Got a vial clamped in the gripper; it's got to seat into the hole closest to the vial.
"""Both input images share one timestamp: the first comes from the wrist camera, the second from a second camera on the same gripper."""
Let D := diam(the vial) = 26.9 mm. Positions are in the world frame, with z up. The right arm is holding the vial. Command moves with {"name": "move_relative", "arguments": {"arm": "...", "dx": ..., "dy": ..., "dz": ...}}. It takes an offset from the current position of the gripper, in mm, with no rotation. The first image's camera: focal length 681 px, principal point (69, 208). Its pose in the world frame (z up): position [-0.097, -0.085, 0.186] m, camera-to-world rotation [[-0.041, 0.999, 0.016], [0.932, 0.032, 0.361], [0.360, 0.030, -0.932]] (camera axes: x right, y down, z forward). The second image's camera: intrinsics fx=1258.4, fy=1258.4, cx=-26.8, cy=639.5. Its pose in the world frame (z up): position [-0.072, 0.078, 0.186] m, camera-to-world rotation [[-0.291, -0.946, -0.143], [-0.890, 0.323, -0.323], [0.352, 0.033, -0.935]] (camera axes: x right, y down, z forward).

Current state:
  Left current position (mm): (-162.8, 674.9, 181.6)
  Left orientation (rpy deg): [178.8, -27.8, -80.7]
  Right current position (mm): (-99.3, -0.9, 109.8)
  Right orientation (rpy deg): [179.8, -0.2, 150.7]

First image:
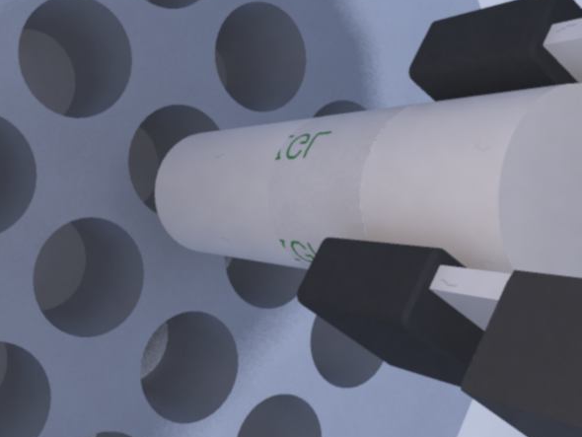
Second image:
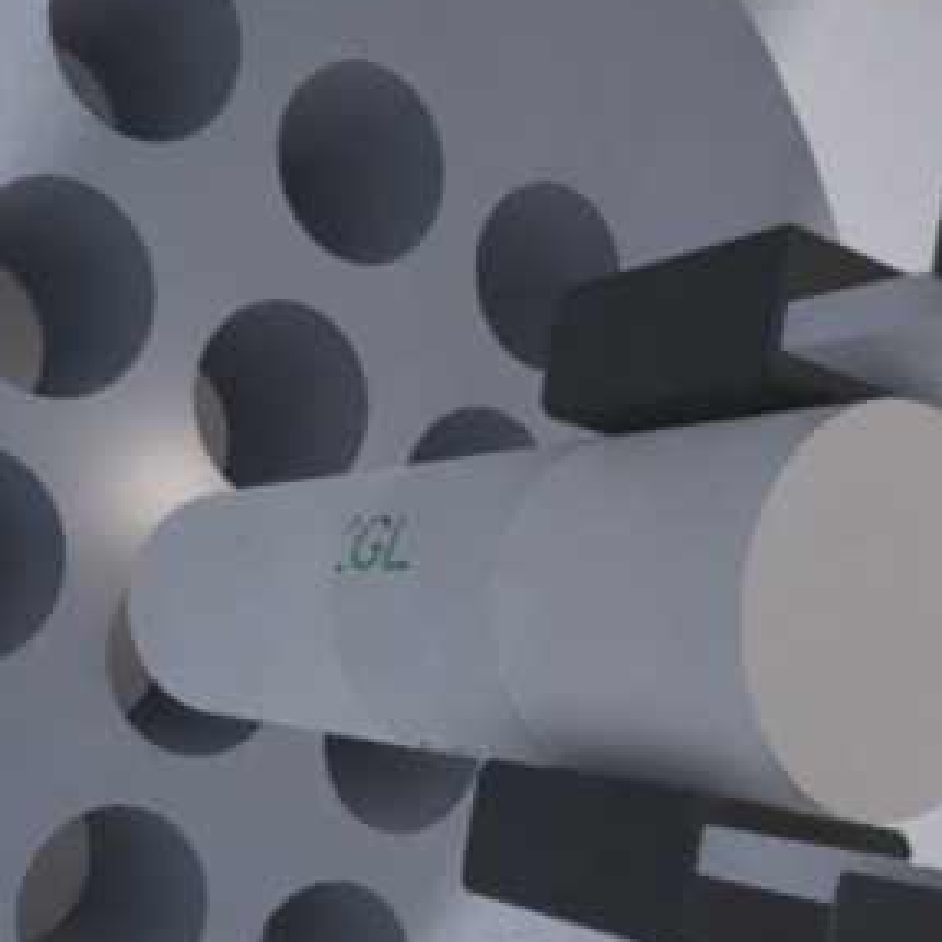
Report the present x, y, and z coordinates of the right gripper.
(-99.3, -0.9, 109.8)
